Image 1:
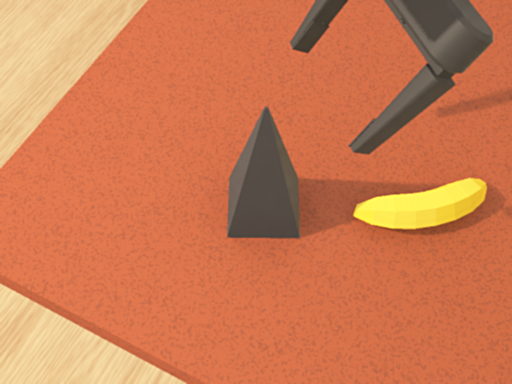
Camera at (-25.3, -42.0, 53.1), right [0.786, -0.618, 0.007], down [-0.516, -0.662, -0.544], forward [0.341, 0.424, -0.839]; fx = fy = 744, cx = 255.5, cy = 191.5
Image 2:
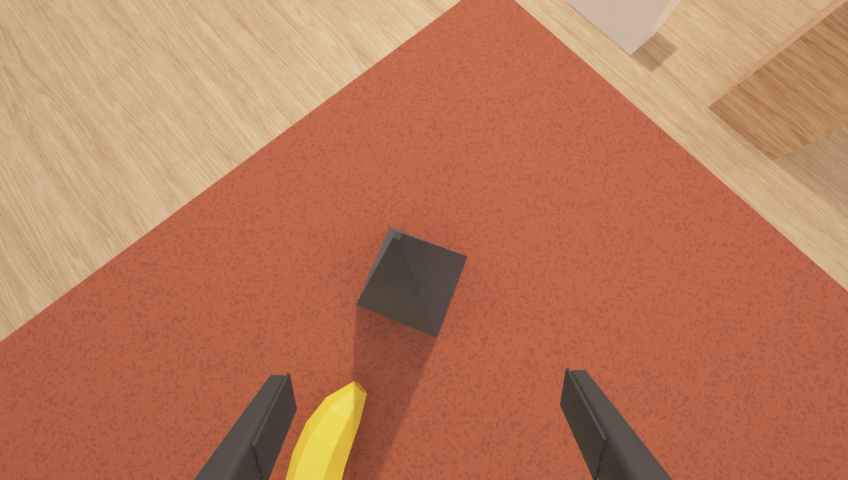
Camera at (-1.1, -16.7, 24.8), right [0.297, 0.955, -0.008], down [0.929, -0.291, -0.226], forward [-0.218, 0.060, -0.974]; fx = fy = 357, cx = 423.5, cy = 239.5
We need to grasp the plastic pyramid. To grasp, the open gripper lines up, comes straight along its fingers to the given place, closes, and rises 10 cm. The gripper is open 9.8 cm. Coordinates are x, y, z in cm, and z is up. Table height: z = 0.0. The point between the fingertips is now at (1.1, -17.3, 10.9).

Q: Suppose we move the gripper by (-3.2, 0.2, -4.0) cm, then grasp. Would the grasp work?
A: No

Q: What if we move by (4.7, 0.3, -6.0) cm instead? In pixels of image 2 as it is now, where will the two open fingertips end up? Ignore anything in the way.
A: (362, 462) and (559, 459)

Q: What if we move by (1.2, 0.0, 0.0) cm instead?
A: (301, 425) and (575, 420)

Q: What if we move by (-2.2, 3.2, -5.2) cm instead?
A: (380, 309) and (567, 306)
